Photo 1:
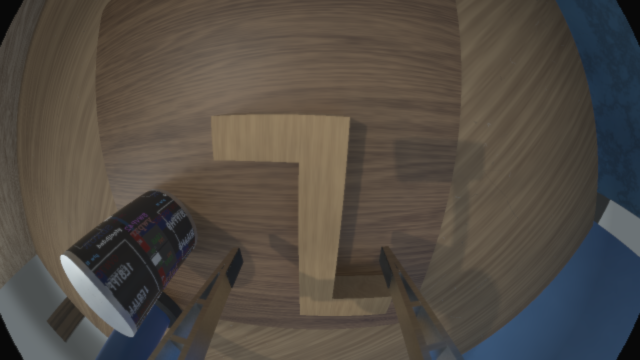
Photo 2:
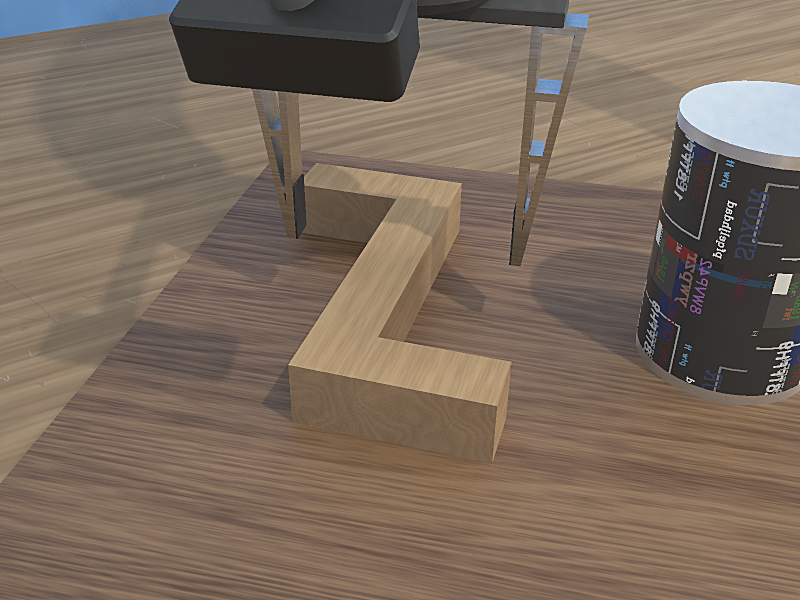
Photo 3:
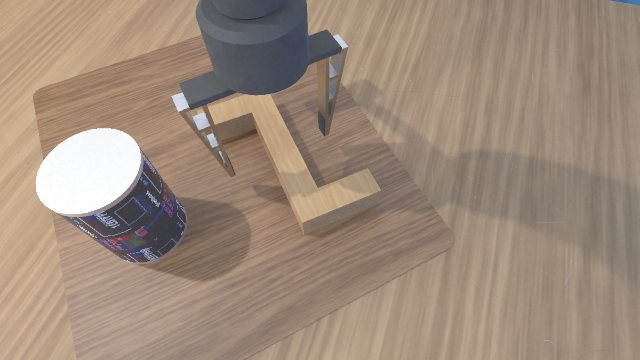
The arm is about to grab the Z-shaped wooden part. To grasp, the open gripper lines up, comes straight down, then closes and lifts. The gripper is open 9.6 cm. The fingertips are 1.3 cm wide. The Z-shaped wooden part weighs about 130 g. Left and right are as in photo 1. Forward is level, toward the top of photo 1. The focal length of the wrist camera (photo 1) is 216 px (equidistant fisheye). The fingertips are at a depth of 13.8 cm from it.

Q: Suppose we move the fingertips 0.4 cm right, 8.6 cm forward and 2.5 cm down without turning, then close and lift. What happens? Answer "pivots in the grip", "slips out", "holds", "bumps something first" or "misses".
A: bumps something first

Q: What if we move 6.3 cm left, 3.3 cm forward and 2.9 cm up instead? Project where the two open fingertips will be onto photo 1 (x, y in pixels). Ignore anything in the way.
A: (136, 228) and (273, 240)

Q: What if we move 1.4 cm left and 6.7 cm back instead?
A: (243, 308) and (351, 311)

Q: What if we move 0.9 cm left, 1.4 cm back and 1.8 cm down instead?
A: (241, 253) and (360, 254)

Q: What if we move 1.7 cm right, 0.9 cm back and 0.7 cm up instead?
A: (264, 273) and (403, 269)
